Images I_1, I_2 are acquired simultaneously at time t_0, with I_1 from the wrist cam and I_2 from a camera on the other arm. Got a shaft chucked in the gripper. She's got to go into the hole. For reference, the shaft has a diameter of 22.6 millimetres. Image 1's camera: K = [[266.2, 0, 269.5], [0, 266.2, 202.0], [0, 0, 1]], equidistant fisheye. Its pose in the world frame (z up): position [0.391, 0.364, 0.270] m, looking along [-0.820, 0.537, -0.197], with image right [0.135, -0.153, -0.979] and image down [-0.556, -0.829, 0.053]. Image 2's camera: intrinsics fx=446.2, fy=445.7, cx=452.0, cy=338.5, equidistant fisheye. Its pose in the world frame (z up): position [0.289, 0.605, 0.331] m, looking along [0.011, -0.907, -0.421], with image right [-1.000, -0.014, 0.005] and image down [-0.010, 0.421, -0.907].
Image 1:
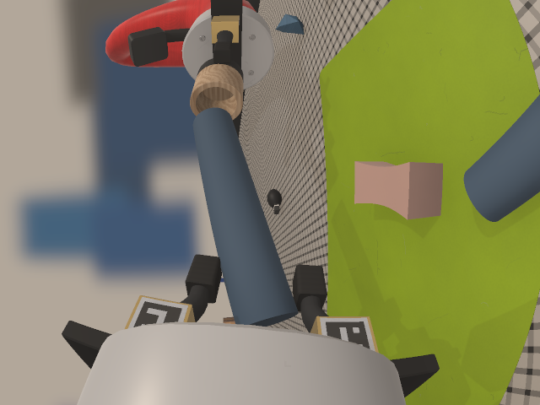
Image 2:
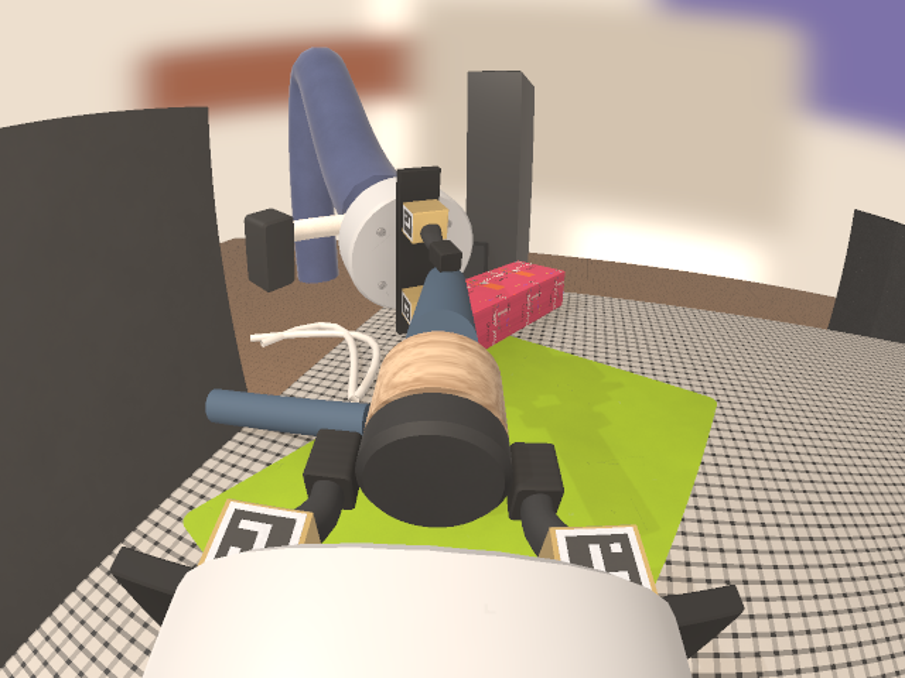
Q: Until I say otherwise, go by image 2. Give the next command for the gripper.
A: Swing the shaft's rear end 13 degrees toward the camera, pivoting on its tip. Then slide it straight in.

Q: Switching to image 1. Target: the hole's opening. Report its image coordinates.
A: (216, 104)

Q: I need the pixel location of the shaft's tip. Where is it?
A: (212, 123)

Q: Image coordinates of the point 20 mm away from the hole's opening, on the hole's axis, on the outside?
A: (213, 124)

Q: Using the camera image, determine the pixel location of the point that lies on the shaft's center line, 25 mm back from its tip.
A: (220, 154)

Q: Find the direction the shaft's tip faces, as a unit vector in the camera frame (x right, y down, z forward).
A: [-0.29, -0.80, 0.52]

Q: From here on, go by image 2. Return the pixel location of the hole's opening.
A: (439, 384)

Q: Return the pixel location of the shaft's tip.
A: (441, 345)

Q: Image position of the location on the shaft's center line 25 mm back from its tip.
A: (442, 324)

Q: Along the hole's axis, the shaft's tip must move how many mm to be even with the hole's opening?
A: 20 mm

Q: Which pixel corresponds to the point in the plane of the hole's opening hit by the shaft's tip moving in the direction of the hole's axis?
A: (439, 383)

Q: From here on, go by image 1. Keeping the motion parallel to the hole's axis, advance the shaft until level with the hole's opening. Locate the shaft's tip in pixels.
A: (215, 104)

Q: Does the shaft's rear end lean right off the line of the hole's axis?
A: Yes
